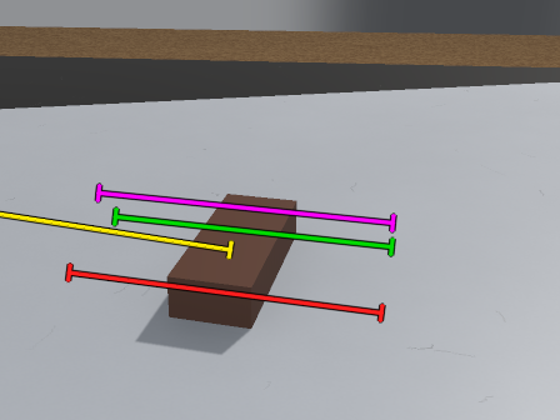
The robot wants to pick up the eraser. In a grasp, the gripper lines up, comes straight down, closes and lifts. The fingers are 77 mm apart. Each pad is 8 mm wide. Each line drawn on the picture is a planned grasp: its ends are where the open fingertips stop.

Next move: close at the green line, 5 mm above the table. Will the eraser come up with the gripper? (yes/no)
yes
